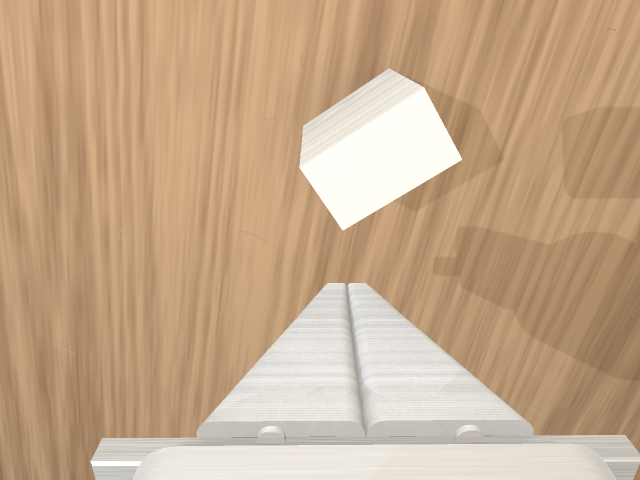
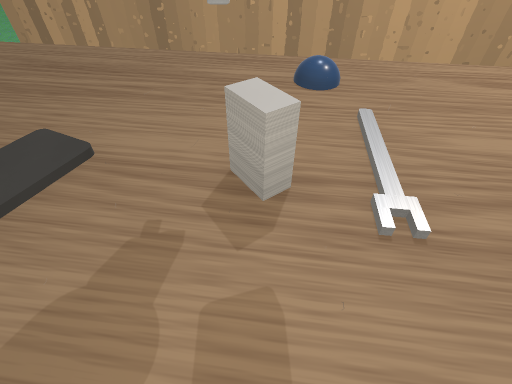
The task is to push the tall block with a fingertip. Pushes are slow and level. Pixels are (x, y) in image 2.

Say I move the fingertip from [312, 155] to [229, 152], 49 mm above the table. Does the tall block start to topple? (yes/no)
no

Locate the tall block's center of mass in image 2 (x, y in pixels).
[260, 140]
